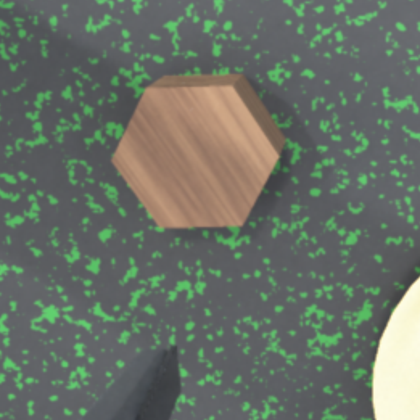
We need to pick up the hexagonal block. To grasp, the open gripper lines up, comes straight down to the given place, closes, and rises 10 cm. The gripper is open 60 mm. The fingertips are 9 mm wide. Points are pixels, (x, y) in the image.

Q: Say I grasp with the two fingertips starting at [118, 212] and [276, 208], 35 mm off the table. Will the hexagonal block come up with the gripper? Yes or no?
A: No
